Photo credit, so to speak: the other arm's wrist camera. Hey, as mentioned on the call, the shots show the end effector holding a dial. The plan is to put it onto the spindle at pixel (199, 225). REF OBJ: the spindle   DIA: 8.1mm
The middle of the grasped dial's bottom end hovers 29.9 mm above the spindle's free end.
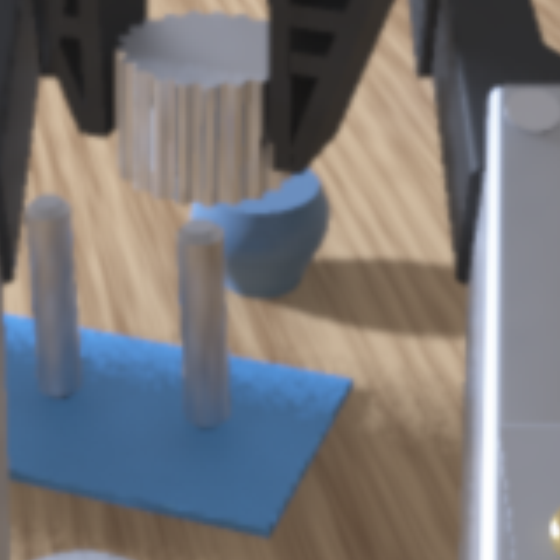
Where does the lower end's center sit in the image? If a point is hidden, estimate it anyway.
[206, 162]
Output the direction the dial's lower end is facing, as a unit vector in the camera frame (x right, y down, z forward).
[-0.02, 0.94, 0.35]
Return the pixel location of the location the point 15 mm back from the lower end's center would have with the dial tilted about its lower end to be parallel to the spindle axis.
[202, 65]
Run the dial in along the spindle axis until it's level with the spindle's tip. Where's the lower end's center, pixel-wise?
[213, 345]
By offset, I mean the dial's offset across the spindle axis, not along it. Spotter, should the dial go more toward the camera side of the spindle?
No
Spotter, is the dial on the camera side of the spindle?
Yes
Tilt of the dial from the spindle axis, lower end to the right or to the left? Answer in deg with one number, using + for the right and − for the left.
-3
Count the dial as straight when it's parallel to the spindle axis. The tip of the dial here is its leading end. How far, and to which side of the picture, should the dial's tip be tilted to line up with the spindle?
3° to the right
